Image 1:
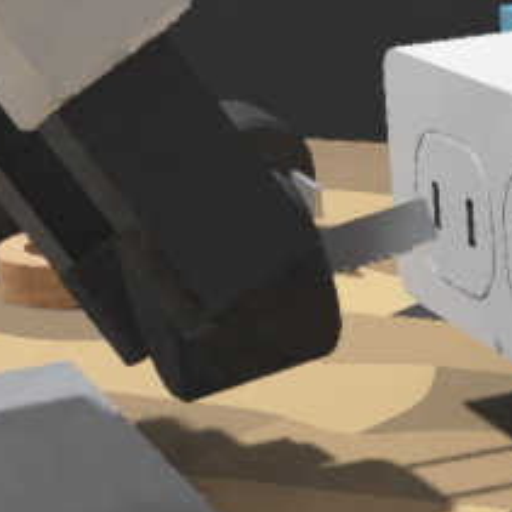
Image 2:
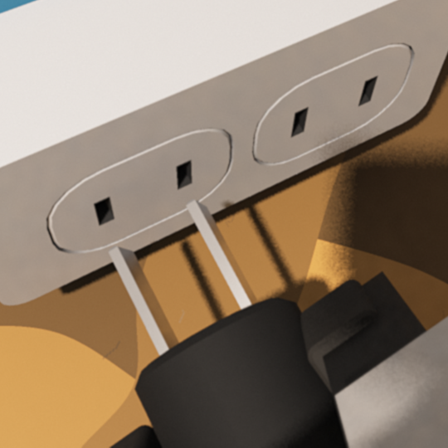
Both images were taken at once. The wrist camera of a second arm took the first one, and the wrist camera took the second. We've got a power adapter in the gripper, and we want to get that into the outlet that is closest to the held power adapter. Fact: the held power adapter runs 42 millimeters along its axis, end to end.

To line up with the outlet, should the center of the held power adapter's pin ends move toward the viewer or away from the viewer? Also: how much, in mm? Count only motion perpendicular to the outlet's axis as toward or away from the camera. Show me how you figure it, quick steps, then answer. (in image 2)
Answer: Image 2: tip at (157, 226), outlet at (144, 193)
Image 1: tip at (418, 224), outlet at (453, 214)
Let g be the gap along the axis, d the offset away from image 2's camera, and s the offset to the right in image 2
s ≈ -0.7 mm
In image 2 it looks 5.1 mm out along the axis: 0.9 g + 0.44 d = 5.1
In image 1 it looks 0.6 mm across the axis (down is positive): 0.99 d + 0.1 s = 0.6
Solving: g = 5.3 mm, d = 0.7 mm
Answer: toward, 0.7 mm

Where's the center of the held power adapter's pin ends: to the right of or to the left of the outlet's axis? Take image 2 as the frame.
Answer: left

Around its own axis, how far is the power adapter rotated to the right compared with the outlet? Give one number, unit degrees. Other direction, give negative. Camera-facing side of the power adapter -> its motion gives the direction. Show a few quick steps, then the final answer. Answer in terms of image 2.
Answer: Across its tip, its midline runs from (115, 251) to (199, 201)
Matched to the outlet, that would run from (111, 248) to (201, 205)
So it's rolled about 21° to the left
Answer: -21

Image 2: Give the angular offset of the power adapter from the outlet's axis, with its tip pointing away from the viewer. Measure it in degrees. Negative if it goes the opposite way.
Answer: -8

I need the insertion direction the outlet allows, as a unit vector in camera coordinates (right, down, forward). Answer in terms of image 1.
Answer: [0.92, -0.15, 0.36]

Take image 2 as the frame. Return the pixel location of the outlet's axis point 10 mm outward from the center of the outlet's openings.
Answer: (176, 249)

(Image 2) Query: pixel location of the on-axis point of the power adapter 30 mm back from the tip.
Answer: (257, 419)

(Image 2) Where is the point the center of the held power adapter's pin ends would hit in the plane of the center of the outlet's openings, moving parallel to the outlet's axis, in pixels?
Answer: (141, 197)

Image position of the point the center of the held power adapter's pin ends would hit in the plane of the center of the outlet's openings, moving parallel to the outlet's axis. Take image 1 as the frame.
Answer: (452, 218)
